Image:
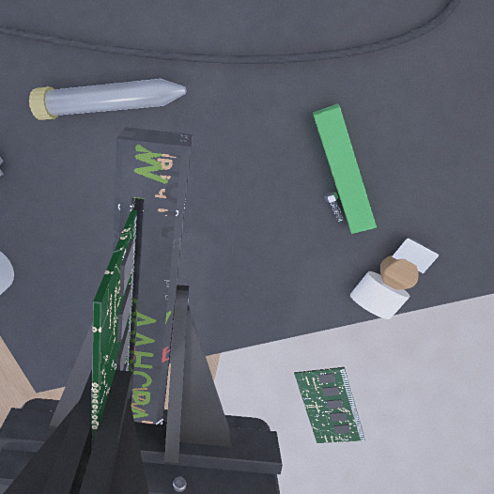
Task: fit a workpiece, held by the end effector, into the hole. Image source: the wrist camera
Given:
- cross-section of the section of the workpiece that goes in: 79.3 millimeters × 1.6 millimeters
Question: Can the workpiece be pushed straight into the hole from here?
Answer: Yes. It's lined up and straight, so guide it straight in.
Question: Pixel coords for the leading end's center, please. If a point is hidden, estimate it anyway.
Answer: (128, 324)
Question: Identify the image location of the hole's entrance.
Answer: (131, 312)
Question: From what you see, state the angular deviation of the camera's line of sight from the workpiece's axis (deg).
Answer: 40°
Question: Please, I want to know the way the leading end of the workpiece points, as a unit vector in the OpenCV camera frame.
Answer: [0.05, -0.38, 0.92]
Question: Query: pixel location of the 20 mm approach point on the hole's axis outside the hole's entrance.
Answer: (119, 357)
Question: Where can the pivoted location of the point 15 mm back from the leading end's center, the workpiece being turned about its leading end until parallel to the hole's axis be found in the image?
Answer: (118, 359)
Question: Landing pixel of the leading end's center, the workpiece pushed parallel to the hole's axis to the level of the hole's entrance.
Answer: (131, 312)
